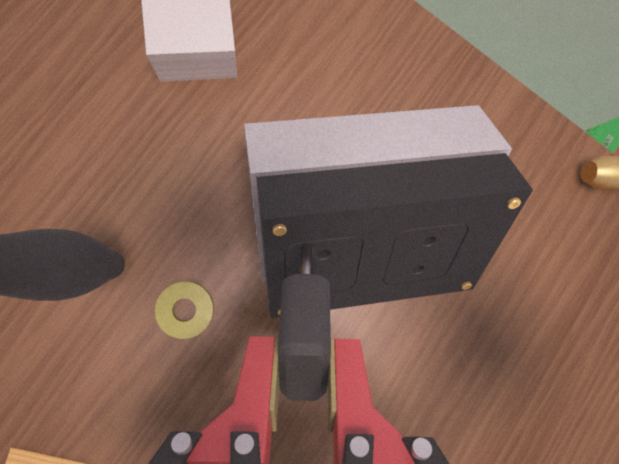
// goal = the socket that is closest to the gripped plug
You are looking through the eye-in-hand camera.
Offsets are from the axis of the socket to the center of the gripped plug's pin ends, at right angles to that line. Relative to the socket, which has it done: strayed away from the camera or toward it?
toward
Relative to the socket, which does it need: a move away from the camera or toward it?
away
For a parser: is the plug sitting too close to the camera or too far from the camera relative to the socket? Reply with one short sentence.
It is too close to the camera.
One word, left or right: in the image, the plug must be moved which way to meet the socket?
right
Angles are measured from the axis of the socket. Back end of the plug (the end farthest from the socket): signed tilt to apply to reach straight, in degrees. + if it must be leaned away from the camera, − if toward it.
6.3°
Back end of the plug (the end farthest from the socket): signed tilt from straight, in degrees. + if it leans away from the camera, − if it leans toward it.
-6.3°
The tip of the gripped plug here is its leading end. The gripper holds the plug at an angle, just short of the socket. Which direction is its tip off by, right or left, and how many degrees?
Right, 10.0 degrees
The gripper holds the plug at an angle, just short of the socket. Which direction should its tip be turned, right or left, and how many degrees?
Left, 10.0 degrees
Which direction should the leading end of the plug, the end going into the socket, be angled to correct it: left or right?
left
